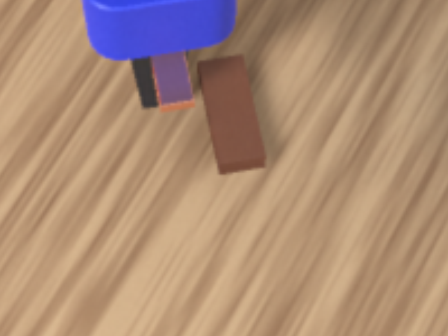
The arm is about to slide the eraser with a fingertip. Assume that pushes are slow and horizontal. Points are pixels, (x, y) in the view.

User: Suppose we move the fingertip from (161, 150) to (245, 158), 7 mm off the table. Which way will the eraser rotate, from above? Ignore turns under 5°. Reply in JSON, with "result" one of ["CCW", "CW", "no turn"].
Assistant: {"result": "CCW"}
